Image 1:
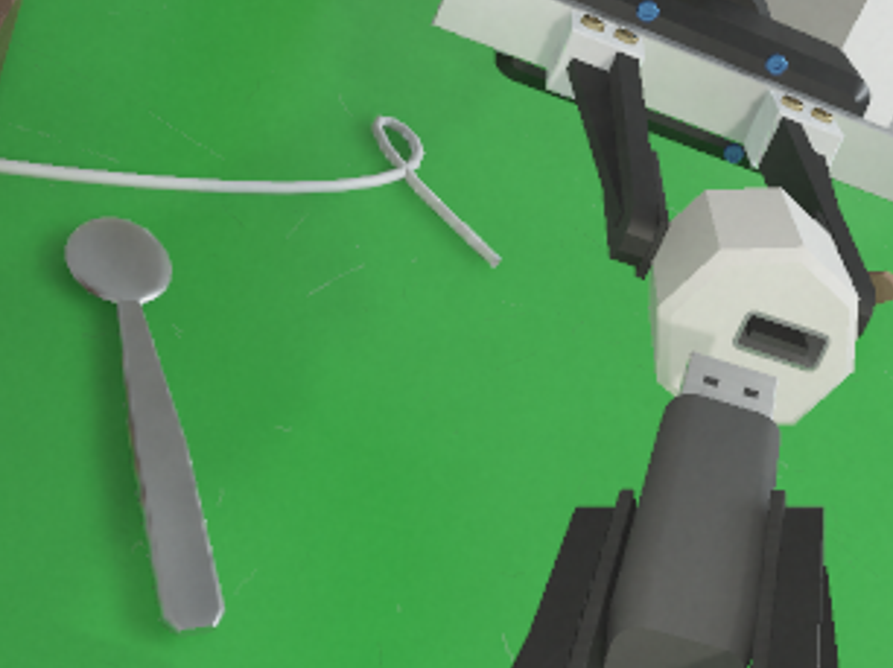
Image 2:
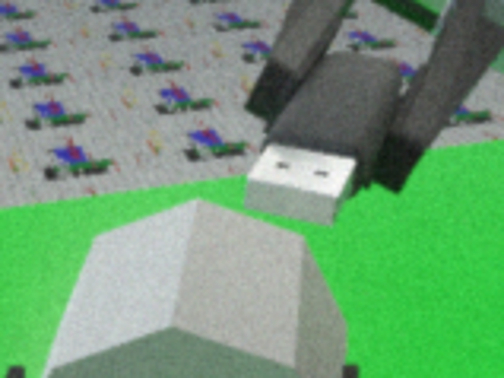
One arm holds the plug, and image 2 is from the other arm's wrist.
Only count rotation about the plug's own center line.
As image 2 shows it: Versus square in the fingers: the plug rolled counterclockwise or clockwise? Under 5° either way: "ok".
Counterclockwise
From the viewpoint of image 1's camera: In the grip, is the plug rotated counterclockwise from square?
No
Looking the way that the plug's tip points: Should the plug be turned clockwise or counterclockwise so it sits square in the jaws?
Counterclockwise
